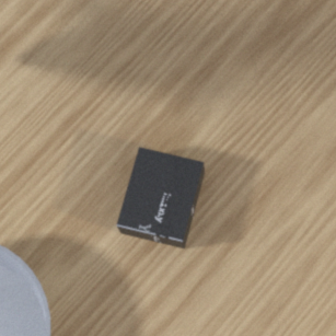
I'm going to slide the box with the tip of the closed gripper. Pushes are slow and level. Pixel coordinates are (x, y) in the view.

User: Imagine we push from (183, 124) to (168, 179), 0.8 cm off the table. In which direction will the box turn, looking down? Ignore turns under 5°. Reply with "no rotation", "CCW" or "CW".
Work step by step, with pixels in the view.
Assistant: In the view, it goes mostly down.
The center of mass is at (161, 198).
The push's line passes through the center of mass.
Pushing down, through the center of mass, slides it with almost no turn.
Answer: no rotation
